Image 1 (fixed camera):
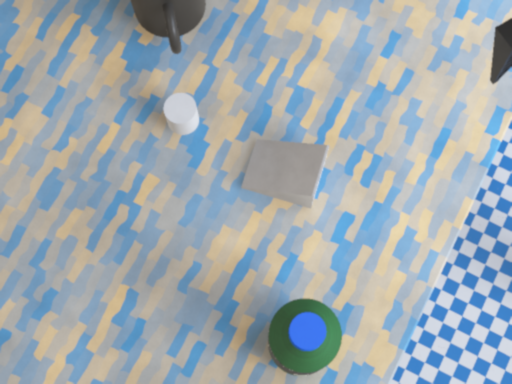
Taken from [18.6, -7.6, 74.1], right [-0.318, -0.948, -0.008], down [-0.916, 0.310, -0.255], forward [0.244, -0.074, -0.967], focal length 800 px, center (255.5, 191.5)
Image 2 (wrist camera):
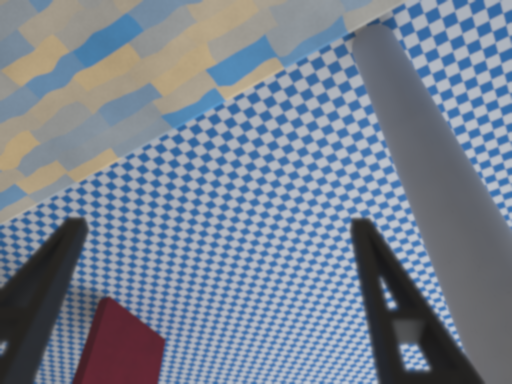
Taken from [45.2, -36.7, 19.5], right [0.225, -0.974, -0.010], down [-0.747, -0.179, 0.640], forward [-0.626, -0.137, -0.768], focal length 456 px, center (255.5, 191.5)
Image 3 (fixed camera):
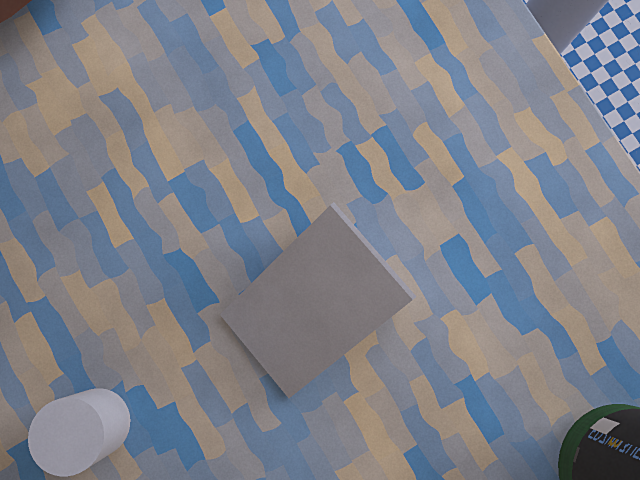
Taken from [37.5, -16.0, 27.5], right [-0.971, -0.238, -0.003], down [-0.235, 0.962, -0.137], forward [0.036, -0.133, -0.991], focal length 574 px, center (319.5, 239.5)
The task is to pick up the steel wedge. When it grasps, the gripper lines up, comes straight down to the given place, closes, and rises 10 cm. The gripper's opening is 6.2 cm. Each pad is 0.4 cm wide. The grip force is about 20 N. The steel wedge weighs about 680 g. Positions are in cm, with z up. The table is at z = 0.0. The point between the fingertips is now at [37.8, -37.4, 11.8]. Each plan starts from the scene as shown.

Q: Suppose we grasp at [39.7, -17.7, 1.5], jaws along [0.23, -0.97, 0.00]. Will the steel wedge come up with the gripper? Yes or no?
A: No

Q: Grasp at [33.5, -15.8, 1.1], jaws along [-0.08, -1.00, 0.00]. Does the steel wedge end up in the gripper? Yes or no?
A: No
